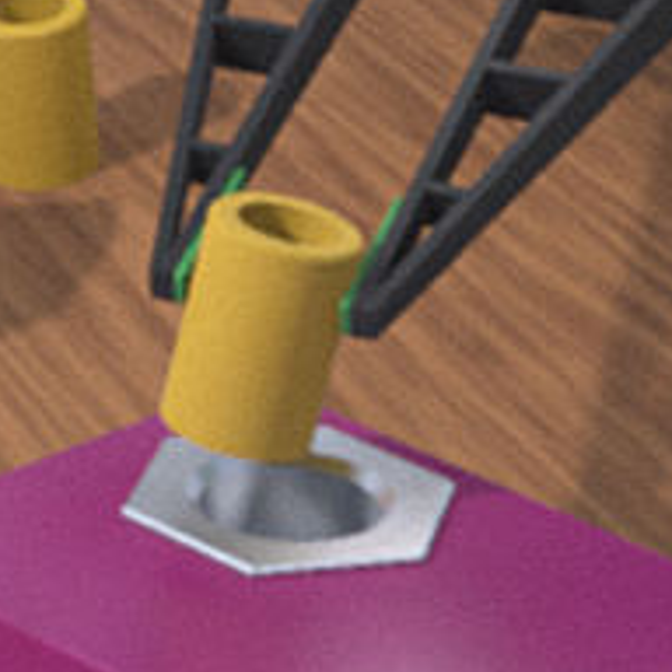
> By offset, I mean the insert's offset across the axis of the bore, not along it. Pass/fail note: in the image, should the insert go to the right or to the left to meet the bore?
To the right

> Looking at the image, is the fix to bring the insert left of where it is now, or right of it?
The fix is to bring it right.

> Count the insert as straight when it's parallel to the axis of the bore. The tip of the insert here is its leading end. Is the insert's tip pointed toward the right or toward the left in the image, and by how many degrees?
Toward the left, 10°

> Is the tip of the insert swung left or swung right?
It's swung left.
